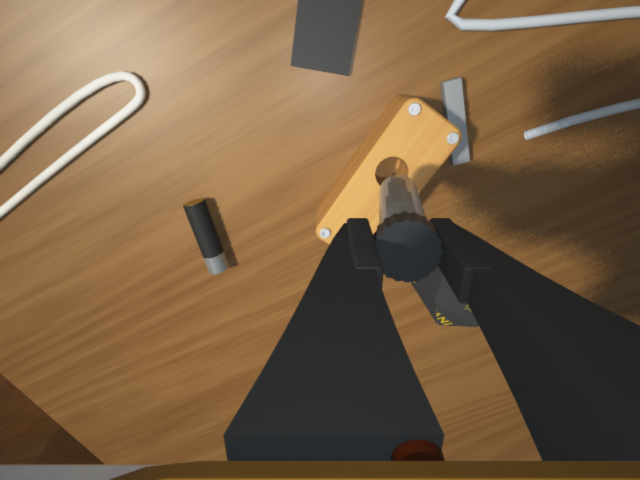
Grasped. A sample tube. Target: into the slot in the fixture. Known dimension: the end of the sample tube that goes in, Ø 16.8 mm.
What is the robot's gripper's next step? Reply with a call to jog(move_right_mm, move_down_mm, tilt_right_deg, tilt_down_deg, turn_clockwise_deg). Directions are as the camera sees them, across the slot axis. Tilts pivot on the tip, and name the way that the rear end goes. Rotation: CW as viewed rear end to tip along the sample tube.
jog(3.6, 0.7, 8, -1, 0)
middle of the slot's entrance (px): (391, 173)
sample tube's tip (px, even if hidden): (397, 192)
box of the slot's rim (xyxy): [375, 156, 408, 189]
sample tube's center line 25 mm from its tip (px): (400, 211)
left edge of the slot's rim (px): (375, 173)
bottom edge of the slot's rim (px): (390, 189)
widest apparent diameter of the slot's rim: 35 px
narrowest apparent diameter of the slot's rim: 32 px
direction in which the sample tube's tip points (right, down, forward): [0.14, -0.42, 0.90]
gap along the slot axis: 37 mm
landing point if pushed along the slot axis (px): (385, 172)
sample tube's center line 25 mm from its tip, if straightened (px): (409, 210)
